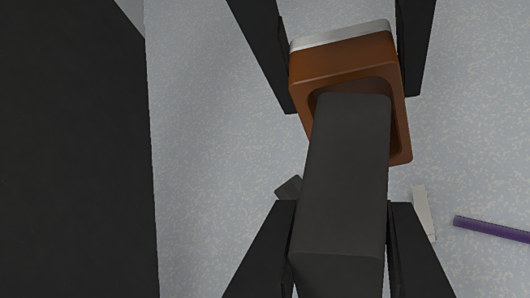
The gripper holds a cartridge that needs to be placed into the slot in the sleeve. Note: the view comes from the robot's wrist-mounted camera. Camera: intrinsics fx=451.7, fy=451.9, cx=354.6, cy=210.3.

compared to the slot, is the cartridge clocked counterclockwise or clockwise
clockwise
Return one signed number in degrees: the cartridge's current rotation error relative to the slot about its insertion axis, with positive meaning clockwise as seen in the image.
11
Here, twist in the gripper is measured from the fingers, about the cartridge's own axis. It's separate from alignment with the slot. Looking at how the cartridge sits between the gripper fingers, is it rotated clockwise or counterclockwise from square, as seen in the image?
Counterclockwise
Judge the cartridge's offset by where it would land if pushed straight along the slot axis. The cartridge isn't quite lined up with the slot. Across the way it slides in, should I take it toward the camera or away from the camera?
away
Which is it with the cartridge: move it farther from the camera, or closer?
Move it farther from the camera, 8.2 mm.
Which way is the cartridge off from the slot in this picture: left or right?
left
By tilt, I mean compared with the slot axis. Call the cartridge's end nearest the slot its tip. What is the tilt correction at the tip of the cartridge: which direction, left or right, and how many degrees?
Left, 9°
